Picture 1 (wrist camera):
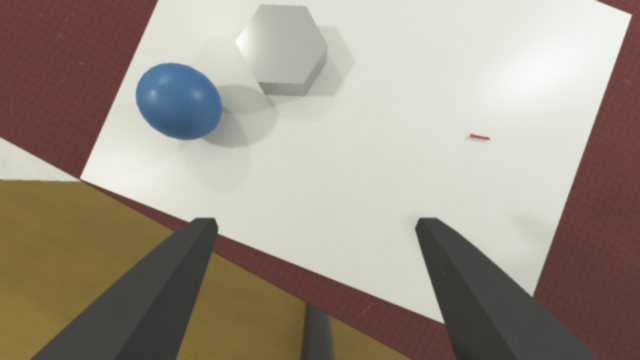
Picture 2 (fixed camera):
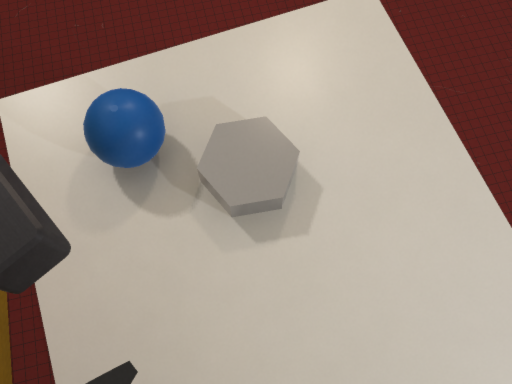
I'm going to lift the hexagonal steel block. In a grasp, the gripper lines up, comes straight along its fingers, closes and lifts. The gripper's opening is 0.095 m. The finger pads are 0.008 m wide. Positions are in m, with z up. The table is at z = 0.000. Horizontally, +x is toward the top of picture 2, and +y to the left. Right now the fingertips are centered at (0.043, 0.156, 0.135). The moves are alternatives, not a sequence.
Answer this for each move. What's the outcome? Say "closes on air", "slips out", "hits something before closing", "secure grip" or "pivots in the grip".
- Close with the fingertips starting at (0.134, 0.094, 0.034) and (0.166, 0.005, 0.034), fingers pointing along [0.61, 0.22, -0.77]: closes on air
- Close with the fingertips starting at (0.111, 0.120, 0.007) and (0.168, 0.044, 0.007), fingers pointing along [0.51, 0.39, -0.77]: hits something before closing
